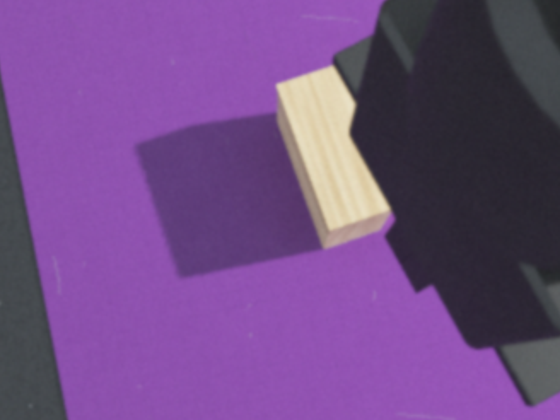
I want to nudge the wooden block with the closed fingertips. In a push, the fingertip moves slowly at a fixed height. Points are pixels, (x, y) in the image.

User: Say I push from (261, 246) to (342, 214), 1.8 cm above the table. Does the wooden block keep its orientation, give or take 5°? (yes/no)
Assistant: no
